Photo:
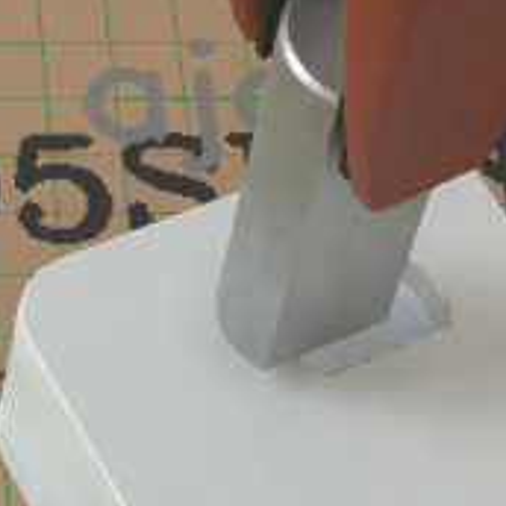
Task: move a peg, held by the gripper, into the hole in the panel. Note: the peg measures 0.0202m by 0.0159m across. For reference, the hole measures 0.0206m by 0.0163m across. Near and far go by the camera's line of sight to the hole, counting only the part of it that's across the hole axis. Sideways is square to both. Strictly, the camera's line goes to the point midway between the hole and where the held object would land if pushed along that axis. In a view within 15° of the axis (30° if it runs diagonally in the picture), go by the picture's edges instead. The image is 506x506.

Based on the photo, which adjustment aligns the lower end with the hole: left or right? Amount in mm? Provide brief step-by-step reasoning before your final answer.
Lower end at (300, 311), hole at (361, 309)
Gap along the axis ≈ 2.4 mm
Pushed straight in, it lands at (296, 322)
Its miss has a component of 56.3 px left
Scale that way ≈ 8.44 px/mm
Offset = 56.3 / 8.44 = 6.7 mm
Answer: right, 6.7 mm
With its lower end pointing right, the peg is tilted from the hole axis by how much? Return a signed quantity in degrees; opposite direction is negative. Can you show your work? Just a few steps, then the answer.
Lower end at (300, 311)
20 mm back along its center line: (327, 216)
If it were straight, that would be at (336, 217)
The difference has a component of 8.5 px left
At about 9.01 px/mm, that's 8.5 / 9.01 = 0.9 mm
Its back end leans asin(0.9 / 20) = 3° that way, so its lower end points right
Answer: 3
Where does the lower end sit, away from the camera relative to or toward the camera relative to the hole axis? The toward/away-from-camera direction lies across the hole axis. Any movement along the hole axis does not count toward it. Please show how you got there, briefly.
Lower end at (300, 311), hole at (361, 309)
Gap along the axis ≈ 2.4 mm
Pushed straight in, it lands at (296, 322)
Its miss has a component of 34.6 px toward the camera
Scale that way ≈ 6.88 px/mm
Offset = 34.6 / 6.88 = 5.0 mm
Answer: toward
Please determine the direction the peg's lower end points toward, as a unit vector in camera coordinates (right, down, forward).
[0.03, 0.50, 0.86]
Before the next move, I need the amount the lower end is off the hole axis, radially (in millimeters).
8.4 mm
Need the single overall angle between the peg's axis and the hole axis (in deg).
3°
